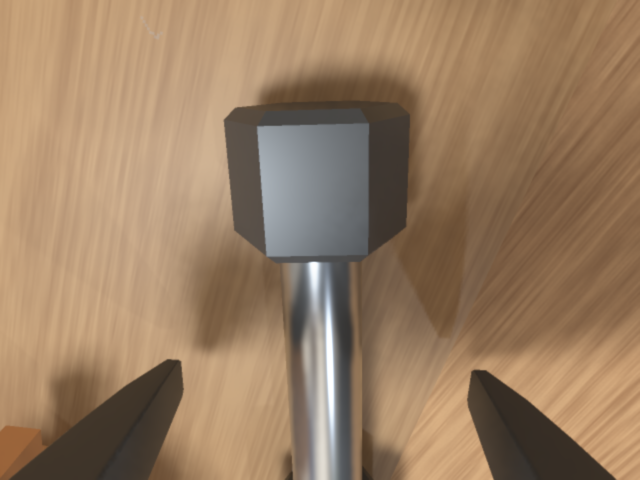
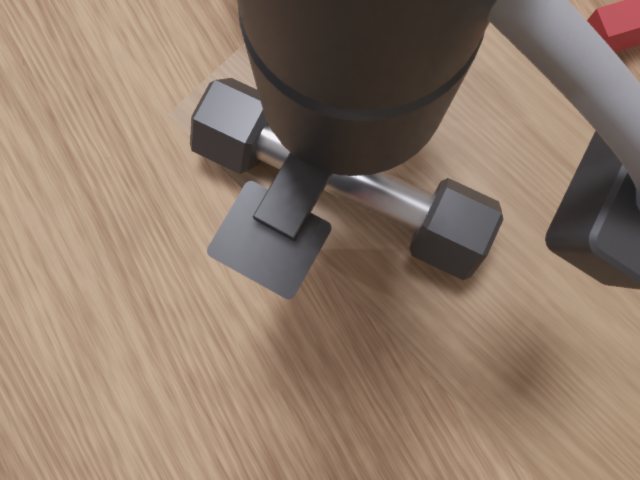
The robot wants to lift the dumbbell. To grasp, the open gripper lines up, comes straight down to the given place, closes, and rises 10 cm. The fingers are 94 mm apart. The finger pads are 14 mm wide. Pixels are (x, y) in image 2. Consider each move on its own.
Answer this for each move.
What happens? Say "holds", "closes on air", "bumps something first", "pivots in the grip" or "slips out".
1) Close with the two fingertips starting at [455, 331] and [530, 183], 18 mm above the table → slips out
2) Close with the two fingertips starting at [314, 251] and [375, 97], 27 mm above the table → slips out
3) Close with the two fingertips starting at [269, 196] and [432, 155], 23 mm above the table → slips out
